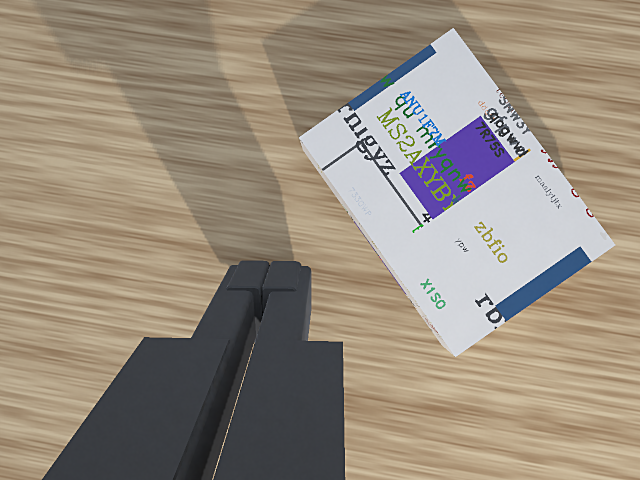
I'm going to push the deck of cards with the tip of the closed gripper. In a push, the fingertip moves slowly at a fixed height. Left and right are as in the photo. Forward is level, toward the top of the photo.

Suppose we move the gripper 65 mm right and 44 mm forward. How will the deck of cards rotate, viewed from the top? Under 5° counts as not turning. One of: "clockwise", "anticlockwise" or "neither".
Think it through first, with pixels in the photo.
The push goes from (271, 286) to (445, 168).
In the photo, it goes mostly right.
The center of mass is at (447, 194).
The push's line passes above the center of mass.
Pushing right, above the center of mass, turns it clockwise.
Answer: clockwise

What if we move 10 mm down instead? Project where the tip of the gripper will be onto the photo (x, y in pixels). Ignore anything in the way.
(275, 284)
